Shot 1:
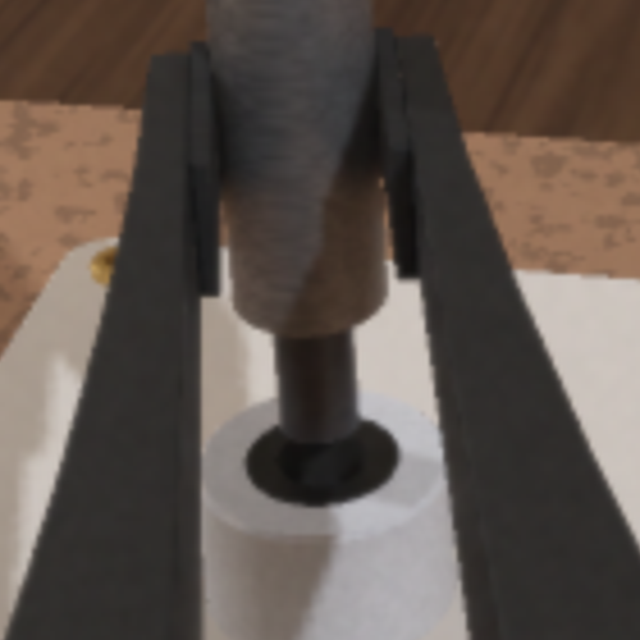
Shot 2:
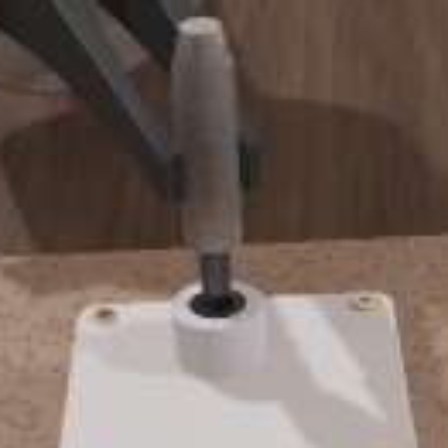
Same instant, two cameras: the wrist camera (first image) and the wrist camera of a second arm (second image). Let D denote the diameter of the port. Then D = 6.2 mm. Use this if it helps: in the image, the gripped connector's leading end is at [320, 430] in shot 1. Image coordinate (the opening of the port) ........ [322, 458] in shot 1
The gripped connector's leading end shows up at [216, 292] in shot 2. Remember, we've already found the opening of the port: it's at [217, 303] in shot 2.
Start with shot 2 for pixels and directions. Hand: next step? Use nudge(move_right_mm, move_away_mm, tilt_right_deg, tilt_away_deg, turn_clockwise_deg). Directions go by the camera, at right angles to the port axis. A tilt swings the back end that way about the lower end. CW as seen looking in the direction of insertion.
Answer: nudge(0.0, 0.1, 0, 0, 0)
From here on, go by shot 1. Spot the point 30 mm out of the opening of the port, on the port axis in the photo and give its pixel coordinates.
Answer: [294, 71]
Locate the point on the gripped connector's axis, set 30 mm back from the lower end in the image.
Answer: [291, 38]
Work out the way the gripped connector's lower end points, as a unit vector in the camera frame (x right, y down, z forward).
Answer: [0.04, 0.89, 0.44]
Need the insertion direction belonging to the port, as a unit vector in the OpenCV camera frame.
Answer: [0.04, 0.89, 0.45]
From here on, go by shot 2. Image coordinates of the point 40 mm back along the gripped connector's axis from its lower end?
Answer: [203, 83]
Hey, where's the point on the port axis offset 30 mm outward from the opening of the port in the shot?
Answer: [207, 152]
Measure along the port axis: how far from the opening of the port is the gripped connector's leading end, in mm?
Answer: 2 mm
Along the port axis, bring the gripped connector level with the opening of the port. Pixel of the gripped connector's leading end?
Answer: [217, 303]
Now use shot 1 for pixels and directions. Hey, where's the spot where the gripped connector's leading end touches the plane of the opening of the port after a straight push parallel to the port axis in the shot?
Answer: [322, 458]
